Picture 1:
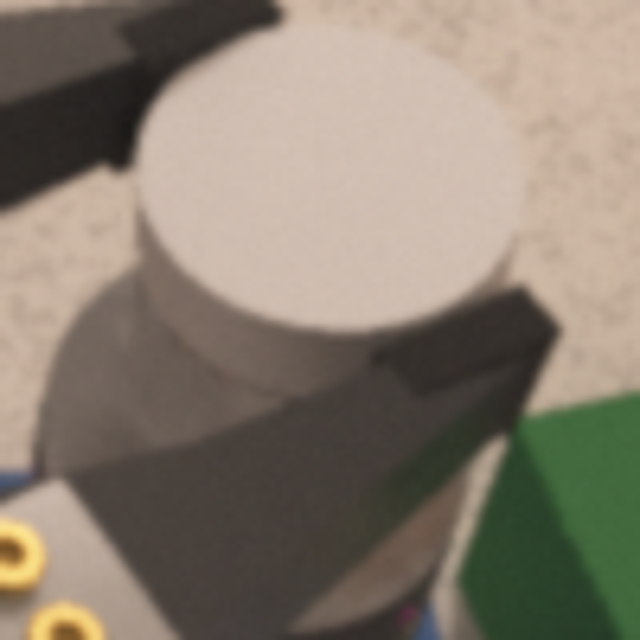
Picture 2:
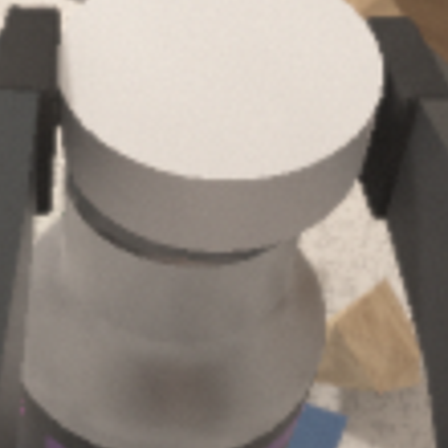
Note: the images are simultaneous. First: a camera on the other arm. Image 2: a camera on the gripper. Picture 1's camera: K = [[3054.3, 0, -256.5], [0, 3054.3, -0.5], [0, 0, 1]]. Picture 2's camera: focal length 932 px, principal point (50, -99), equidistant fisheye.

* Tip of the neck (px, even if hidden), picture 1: (297, 267)
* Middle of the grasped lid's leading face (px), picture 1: (321, 246)
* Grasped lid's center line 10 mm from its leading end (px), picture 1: (328, 182)
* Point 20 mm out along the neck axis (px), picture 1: (331, 139)
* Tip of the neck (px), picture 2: (189, 168)
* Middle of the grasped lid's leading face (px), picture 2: (213, 130)
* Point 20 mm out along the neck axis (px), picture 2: (207, 31)
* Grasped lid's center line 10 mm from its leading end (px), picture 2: (219, 66)
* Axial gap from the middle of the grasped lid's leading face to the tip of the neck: 6 mm
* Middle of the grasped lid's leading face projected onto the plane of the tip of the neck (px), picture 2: (208, 168)
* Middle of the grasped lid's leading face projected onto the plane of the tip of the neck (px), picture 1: (311, 283)
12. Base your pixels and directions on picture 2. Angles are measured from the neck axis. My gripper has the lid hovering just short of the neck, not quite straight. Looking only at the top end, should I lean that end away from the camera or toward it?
Away from the camera.
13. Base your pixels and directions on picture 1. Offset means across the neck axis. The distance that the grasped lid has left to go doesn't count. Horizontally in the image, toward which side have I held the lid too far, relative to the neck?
The right.
